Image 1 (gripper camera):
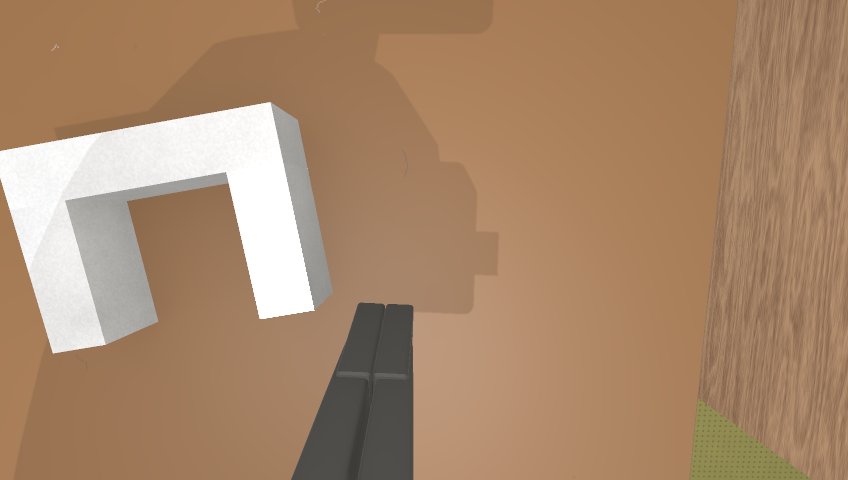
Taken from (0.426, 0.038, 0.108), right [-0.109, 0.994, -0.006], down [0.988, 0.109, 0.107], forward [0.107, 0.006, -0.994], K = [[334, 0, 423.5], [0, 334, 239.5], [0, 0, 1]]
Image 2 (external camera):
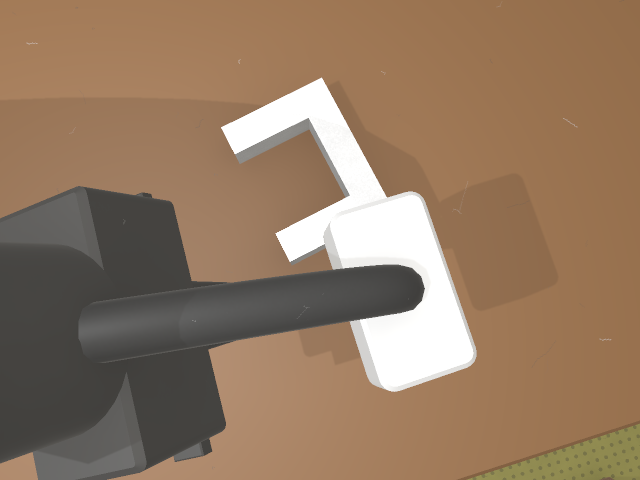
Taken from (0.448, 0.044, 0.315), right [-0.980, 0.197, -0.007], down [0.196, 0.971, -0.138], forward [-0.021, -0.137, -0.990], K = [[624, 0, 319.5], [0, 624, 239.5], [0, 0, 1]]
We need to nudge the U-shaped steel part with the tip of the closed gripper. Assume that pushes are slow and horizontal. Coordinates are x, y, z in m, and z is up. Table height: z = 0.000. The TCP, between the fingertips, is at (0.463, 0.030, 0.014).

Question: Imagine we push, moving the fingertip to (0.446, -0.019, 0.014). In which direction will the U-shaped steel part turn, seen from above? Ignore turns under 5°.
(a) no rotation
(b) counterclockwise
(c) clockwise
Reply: c

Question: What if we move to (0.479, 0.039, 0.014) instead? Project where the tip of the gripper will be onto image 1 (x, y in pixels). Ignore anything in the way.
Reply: (411, 383)

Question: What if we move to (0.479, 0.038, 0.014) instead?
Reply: (406, 381)

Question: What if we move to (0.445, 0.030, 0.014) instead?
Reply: (392, 266)

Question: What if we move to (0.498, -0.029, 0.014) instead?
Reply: (177, 419)
